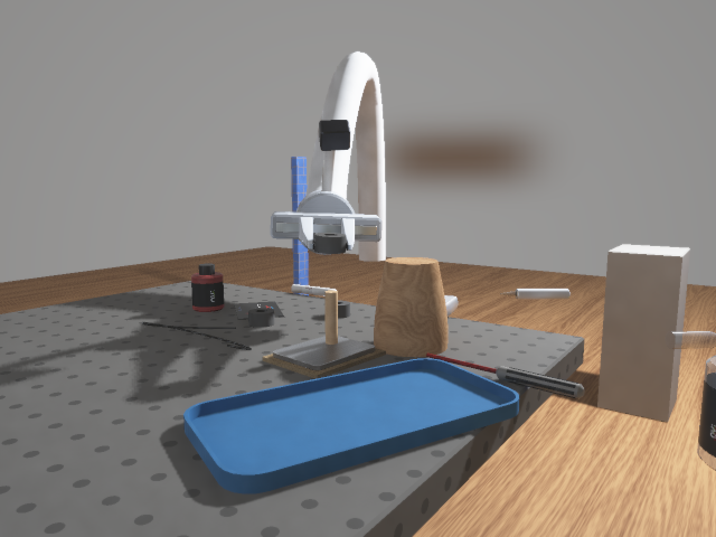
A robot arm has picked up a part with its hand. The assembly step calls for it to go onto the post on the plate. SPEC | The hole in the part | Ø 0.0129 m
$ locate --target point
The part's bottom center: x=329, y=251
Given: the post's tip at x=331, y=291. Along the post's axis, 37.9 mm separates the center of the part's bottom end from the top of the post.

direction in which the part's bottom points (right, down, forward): [-0.05, 0.98, 0.20]
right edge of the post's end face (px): x=337, y=291
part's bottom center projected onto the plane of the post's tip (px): x=330, y=291
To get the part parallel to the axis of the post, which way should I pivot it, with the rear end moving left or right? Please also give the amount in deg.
left, 3 degrees
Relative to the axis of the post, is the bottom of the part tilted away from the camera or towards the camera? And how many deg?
away, 3 degrees
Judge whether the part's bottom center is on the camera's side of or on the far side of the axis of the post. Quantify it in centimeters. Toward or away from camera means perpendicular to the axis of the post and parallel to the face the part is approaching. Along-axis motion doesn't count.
Hard to tell from this view: somewhere between 0.30 cm to the camera's side and 2.00 cm to the far side. I'd look again from closer, or from another side.
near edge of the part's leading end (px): x=329, y=254
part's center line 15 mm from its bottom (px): x=330, y=235
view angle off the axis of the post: 79 degrees
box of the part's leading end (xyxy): [314, 248, 345, 254]
